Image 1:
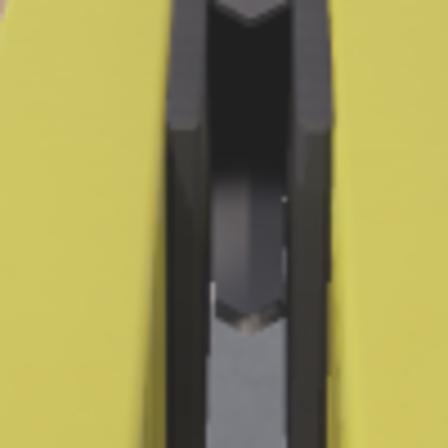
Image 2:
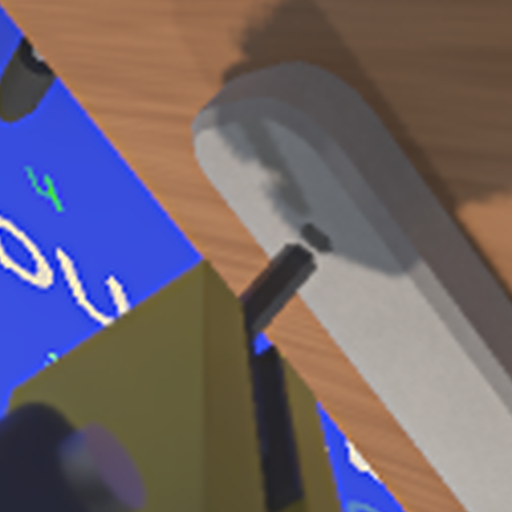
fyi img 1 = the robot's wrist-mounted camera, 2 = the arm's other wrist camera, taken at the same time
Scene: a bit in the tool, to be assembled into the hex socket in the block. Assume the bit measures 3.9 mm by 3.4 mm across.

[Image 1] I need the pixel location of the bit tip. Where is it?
[247, 280]
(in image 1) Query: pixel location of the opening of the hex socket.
[249, 295]
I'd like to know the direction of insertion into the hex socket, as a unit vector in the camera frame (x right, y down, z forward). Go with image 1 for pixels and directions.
[-0.01, 0.50, 0.86]
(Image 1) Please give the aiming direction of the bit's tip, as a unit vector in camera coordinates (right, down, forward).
[-0.01, 0.50, 0.87]
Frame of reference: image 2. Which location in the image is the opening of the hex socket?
[316, 238]
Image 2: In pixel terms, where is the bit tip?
[303, 254]
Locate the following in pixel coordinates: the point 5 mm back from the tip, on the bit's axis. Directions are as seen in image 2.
[272, 289]
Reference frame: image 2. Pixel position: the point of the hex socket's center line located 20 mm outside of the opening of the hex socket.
[189, 383]
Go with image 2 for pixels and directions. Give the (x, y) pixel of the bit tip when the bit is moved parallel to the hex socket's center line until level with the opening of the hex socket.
[316, 239]
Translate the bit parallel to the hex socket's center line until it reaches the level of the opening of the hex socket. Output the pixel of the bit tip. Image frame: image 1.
[247, 295]
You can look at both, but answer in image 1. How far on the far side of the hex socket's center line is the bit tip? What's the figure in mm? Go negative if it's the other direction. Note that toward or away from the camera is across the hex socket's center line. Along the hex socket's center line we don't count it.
0.0
